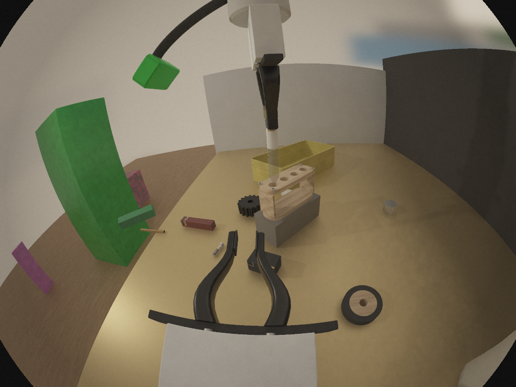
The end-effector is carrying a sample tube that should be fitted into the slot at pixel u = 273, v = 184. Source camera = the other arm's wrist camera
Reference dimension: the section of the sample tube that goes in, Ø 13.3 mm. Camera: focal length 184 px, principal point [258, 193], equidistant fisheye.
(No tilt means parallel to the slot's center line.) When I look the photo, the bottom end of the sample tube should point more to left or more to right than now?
right

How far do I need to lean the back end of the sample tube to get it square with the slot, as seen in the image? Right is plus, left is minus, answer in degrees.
-2°

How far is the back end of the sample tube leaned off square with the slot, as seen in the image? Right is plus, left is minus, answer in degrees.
2°

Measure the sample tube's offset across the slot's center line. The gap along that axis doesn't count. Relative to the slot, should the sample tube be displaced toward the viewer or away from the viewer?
Away from the viewer

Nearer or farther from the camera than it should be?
nearer
